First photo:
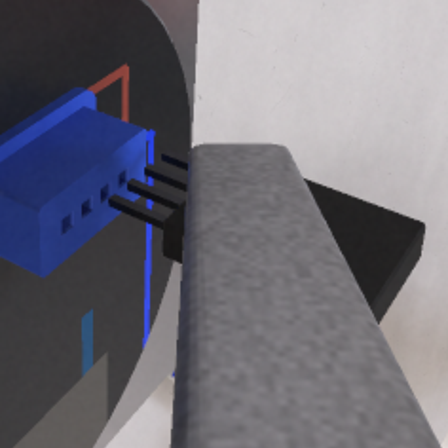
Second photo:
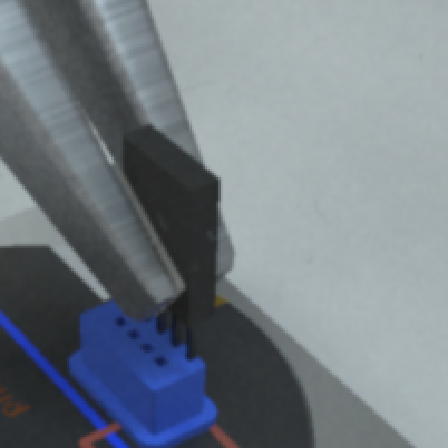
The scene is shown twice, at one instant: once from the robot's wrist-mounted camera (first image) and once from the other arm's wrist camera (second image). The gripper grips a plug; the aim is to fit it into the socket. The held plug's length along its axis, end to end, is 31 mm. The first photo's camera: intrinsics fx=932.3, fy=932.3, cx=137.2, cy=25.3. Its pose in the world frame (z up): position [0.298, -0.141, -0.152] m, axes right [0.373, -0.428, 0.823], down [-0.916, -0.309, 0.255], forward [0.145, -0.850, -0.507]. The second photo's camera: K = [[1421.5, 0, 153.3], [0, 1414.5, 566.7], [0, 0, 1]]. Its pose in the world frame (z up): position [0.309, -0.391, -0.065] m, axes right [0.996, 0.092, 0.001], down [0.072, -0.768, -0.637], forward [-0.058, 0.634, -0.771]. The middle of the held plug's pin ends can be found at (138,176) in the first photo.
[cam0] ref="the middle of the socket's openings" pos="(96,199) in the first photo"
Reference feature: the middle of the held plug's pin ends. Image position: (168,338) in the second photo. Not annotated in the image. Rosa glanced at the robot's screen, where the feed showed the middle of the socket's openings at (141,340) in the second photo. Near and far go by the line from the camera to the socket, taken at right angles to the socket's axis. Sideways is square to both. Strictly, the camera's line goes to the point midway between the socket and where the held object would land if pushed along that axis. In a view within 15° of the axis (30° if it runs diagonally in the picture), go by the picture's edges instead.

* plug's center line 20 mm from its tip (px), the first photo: (298,241)
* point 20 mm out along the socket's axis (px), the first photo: (253,268)
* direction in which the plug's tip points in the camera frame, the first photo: [-0.82, -0.25, 0.51]
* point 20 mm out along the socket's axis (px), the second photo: (140,228)
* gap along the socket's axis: 3 mm
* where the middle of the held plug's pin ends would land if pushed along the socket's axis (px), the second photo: (168,352)
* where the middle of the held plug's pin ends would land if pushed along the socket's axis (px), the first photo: (119,168)

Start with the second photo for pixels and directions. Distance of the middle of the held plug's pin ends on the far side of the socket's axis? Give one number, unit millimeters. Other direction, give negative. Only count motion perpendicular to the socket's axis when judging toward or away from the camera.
-3
